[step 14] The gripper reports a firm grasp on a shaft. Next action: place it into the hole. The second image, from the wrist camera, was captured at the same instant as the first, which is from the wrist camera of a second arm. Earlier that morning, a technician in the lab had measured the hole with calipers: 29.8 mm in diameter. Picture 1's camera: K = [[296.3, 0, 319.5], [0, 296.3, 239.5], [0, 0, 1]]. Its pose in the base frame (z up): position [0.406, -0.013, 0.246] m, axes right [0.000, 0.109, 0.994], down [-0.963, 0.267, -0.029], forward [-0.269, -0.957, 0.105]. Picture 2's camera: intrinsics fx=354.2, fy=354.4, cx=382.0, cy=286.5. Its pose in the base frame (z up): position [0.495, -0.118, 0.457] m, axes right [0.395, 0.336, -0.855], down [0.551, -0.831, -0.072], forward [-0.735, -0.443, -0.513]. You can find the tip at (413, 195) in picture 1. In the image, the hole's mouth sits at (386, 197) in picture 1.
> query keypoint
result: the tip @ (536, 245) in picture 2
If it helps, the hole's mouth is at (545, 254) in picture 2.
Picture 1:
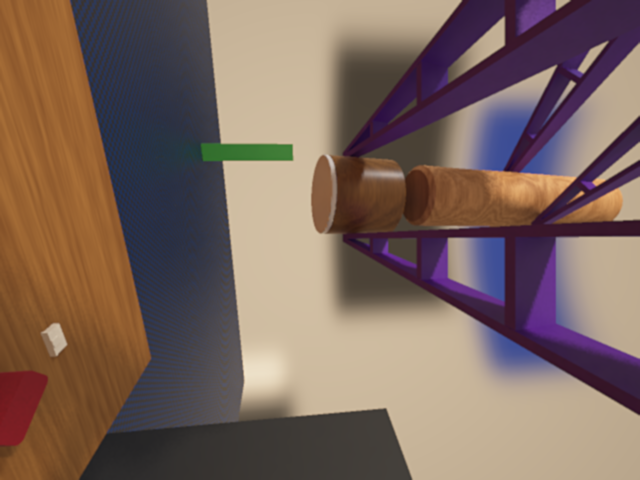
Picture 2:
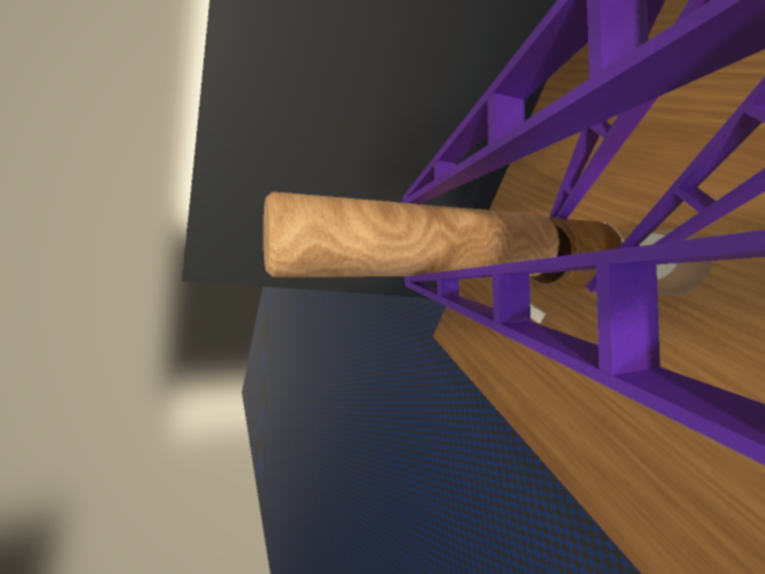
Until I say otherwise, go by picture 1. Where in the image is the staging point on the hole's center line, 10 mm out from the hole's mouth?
(404, 198)
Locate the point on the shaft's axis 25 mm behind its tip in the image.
(456, 197)
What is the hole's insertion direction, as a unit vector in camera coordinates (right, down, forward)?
[-0.96, 0.00, -0.27]
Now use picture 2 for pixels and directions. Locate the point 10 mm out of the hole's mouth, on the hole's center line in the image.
(530, 253)
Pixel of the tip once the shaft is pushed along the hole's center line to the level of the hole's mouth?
(553, 246)
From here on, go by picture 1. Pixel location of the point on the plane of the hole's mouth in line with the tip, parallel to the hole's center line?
(392, 194)
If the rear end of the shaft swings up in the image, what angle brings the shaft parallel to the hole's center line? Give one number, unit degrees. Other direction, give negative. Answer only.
0.0
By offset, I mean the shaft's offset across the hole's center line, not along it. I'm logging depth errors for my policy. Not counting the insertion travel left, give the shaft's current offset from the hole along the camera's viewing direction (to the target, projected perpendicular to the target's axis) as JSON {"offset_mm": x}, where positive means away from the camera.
{"offset_mm": -6}
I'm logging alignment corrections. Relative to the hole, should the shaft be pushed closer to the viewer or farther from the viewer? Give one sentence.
It should be pushed farther from the viewer.
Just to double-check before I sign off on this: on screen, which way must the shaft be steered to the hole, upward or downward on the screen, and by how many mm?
Downward, 2 mm
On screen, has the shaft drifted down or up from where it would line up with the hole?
Up
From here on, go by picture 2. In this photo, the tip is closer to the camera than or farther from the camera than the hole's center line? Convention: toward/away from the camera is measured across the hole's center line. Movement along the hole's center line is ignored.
Closer
